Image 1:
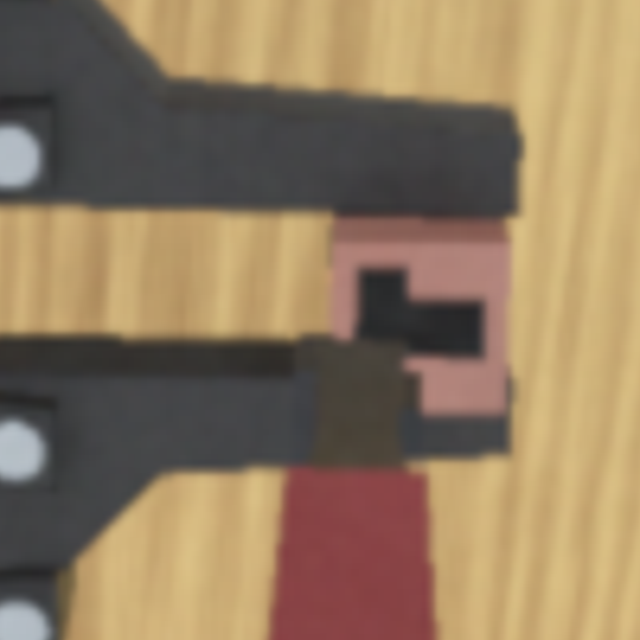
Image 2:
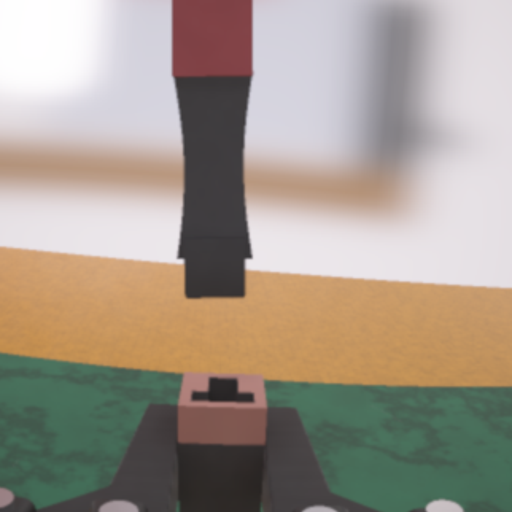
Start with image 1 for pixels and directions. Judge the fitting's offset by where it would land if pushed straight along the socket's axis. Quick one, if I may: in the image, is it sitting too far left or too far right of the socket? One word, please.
left

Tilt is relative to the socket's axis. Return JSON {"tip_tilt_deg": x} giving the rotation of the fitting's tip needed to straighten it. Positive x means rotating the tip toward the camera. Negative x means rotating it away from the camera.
{"tip_tilt_deg": 2}

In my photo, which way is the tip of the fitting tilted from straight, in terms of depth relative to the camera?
Away from the camera

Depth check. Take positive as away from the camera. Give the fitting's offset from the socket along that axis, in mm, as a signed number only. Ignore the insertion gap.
-1.8
